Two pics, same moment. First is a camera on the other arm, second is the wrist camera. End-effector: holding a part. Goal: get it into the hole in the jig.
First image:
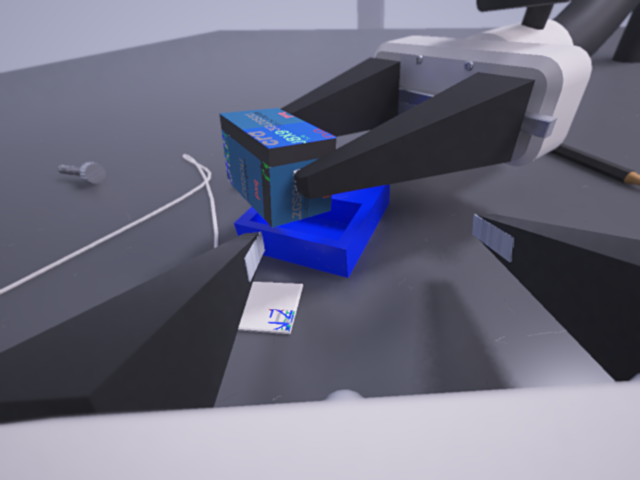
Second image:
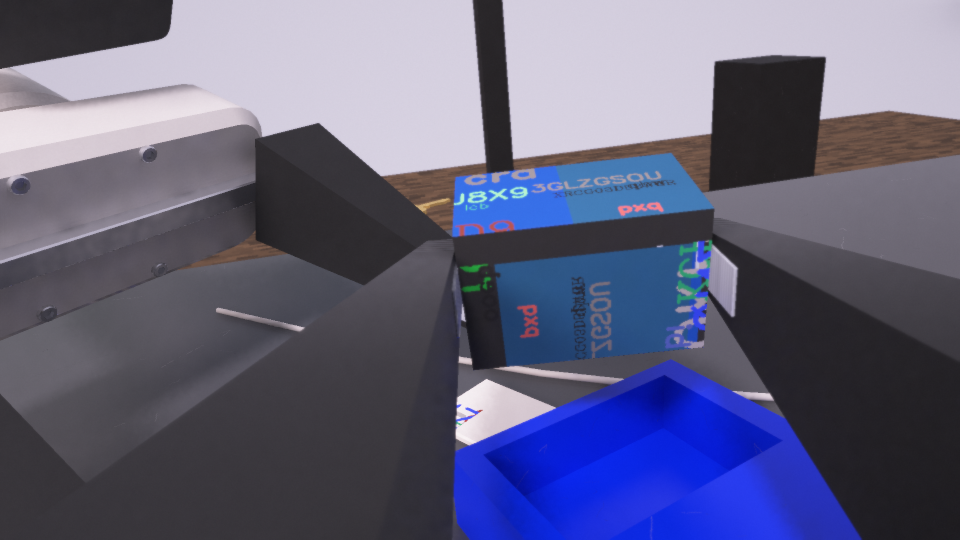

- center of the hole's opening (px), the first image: [306, 212]
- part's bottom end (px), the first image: [276, 195]
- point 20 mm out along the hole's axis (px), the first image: [301, 182]
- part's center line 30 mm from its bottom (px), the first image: [274, 134]
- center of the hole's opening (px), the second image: [630, 447]
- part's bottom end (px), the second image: [577, 320]
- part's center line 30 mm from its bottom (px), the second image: [572, 209]
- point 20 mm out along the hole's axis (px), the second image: [630, 371]
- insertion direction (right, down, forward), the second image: [0.08, 0.93, 0.35]
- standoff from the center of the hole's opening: 23.7 mm
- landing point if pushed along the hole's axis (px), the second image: [580, 403]
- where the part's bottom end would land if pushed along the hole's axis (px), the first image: [284, 232]

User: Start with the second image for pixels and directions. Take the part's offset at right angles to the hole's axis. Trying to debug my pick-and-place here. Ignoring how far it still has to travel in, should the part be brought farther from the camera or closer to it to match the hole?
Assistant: Closer

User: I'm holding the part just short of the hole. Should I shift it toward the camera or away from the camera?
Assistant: I should shift it toward the camera.

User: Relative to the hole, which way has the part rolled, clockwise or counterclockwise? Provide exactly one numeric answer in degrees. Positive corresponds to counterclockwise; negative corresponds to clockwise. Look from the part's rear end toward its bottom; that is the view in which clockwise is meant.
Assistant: -30

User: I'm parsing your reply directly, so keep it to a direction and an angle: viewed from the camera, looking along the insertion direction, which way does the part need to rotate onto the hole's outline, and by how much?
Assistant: counterclockwise 30°

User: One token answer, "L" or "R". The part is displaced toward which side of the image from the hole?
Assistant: L

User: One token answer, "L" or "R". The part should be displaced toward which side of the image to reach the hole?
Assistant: R

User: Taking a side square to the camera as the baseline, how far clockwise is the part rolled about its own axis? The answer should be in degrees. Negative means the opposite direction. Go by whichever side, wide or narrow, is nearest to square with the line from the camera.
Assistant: -7

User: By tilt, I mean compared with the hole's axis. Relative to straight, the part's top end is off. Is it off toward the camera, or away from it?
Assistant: toward

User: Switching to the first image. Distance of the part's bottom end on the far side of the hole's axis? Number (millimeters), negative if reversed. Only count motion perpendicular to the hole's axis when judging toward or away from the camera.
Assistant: -15.9

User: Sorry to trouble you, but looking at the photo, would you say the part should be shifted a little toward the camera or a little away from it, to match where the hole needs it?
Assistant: away
